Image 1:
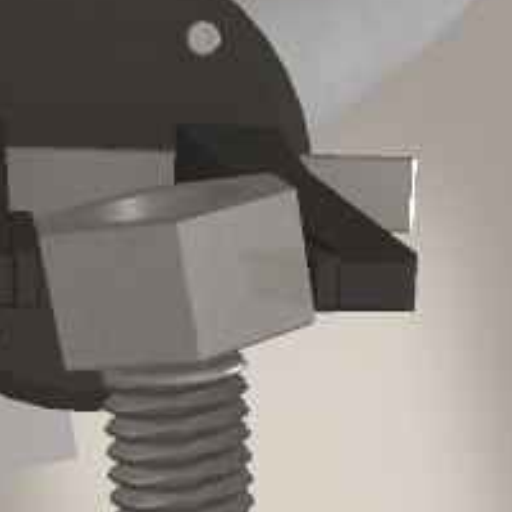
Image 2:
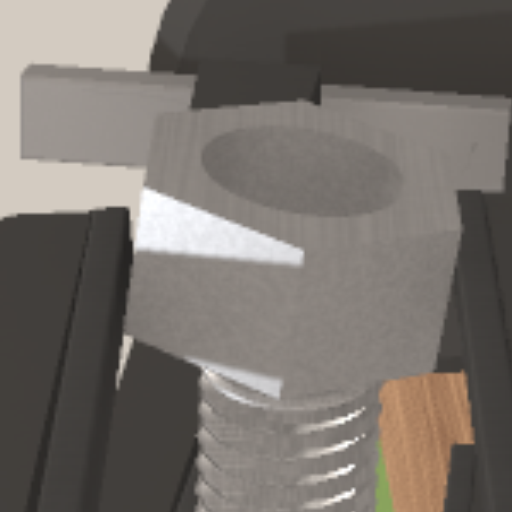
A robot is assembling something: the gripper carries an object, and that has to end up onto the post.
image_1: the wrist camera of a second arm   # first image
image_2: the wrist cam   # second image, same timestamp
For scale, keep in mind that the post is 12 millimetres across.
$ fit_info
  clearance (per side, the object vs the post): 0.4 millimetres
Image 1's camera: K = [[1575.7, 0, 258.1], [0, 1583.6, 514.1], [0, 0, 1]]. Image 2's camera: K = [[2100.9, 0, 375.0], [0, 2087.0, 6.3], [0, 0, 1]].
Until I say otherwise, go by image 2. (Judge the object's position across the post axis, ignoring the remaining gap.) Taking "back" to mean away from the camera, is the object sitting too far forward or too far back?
too far back
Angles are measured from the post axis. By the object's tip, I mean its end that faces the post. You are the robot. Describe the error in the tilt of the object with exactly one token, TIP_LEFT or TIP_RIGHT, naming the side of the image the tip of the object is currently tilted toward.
TIP_LEFT
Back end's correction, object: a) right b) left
b
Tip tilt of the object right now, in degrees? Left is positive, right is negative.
+7°
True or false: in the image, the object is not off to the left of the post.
False
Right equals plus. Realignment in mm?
0.9 mm
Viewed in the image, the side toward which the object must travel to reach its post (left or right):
Right
